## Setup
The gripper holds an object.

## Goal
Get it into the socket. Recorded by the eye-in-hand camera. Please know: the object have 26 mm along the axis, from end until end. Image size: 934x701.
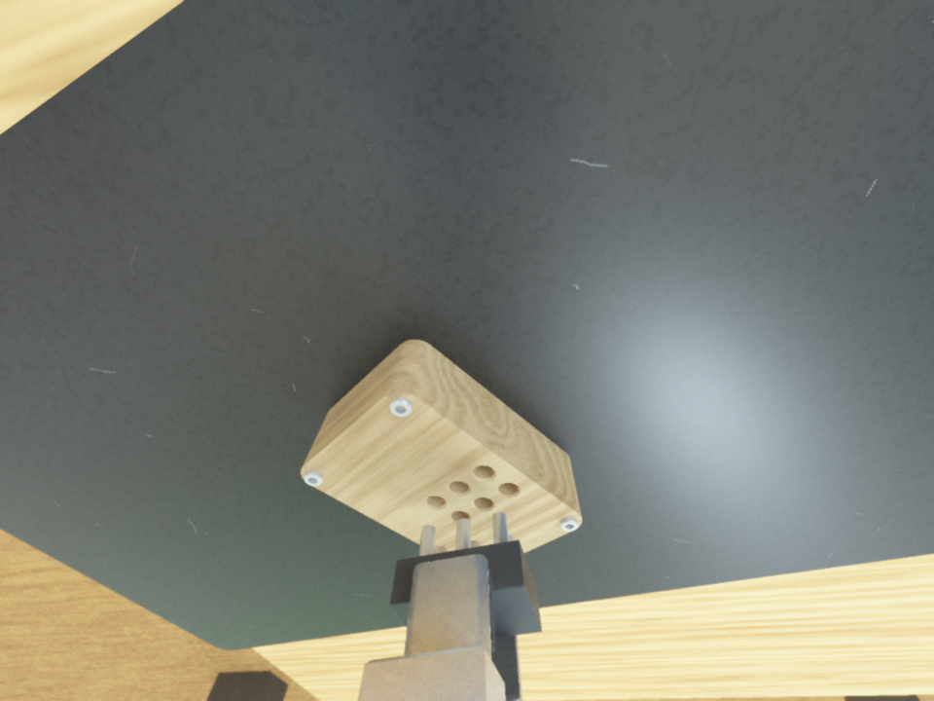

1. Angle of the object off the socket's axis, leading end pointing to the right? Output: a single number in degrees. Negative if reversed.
-2
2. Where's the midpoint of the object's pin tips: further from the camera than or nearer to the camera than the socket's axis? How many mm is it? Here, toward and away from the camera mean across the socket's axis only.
Further, 4.3 mm
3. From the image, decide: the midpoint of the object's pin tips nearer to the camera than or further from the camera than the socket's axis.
Further
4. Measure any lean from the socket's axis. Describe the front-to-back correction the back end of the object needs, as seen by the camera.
Leaning away from the camera
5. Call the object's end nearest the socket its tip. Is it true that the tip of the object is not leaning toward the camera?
Yes
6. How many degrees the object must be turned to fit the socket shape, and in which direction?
30° counterclockwise
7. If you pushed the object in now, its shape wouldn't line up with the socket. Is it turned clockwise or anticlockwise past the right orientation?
It's turned clockwise past it.
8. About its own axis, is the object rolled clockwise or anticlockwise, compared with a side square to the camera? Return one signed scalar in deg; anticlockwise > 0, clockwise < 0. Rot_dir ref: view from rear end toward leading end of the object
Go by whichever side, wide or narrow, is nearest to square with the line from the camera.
16
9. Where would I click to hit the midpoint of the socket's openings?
(471, 497)
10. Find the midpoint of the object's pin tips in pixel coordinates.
(468, 533)
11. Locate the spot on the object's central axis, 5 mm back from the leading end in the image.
(468, 548)
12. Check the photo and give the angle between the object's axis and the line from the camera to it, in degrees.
56°
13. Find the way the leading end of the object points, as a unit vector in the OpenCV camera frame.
[0.01, -0.52, 0.85]
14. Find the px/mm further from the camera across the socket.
1.8
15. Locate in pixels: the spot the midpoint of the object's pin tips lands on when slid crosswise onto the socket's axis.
(469, 526)
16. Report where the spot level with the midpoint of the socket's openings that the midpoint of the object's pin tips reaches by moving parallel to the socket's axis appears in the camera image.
(470, 504)
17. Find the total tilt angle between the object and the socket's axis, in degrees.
4°
